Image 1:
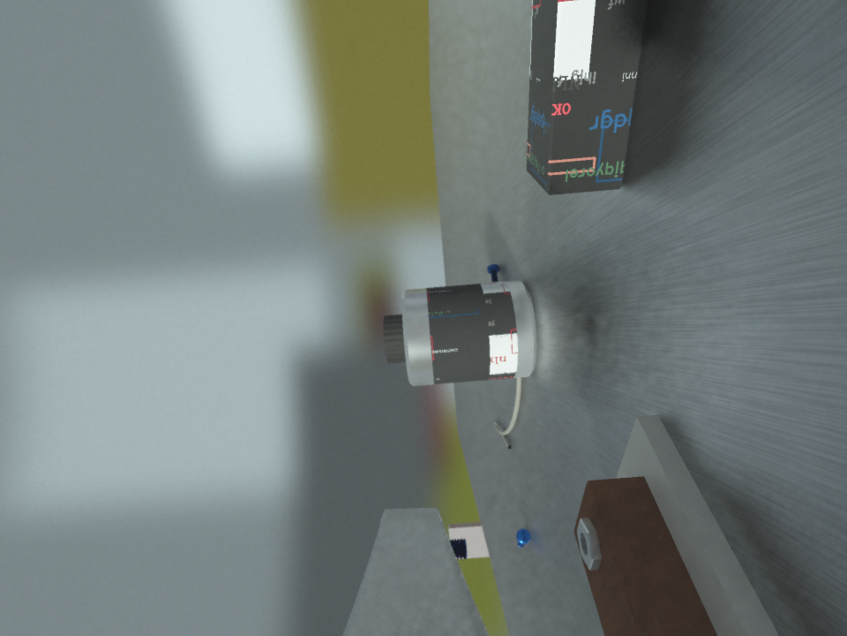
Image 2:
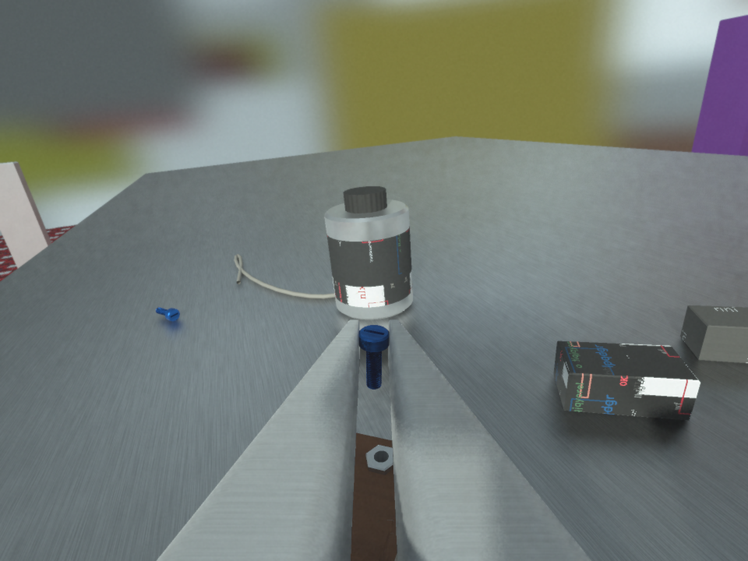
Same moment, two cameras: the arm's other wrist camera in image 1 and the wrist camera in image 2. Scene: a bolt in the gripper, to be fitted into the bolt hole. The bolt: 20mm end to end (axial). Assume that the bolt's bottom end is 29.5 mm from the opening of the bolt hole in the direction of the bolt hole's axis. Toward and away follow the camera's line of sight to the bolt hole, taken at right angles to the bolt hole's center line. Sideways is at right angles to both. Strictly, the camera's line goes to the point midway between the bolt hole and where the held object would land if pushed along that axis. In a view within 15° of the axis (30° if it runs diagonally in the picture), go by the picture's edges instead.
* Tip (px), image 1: [465, 548]
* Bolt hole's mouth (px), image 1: [583, 543]
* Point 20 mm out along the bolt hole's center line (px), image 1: [504, 549]
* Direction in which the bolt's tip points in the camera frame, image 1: [1.00, -0.01, 0.04]
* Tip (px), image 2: [374, 384]
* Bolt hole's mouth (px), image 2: [381, 456]
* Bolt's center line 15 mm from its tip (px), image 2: [374, 346]
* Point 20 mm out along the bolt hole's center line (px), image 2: [376, 411]
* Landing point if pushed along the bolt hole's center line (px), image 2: [380, 453]
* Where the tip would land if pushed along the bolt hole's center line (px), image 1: [582, 540]
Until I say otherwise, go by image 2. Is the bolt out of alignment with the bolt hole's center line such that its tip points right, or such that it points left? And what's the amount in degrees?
5 deg left
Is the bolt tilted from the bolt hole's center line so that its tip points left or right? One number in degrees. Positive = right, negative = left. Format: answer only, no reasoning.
-5
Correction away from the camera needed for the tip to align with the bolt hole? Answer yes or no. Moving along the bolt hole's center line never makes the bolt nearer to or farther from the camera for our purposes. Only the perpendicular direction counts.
No
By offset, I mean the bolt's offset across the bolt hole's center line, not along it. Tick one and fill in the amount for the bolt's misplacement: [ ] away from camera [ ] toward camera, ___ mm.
Away from camera, 1 mm
